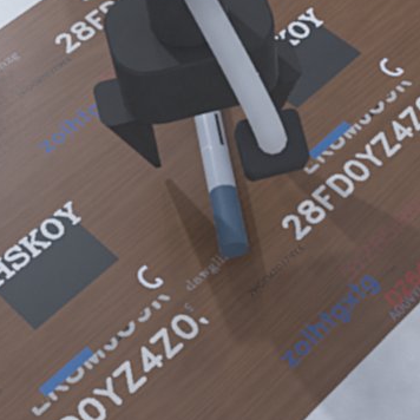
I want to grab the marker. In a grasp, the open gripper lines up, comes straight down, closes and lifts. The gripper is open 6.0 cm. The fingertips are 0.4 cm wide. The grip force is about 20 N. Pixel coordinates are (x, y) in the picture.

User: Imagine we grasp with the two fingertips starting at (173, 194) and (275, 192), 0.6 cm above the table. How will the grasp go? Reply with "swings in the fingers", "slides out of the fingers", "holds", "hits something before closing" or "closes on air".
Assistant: holds
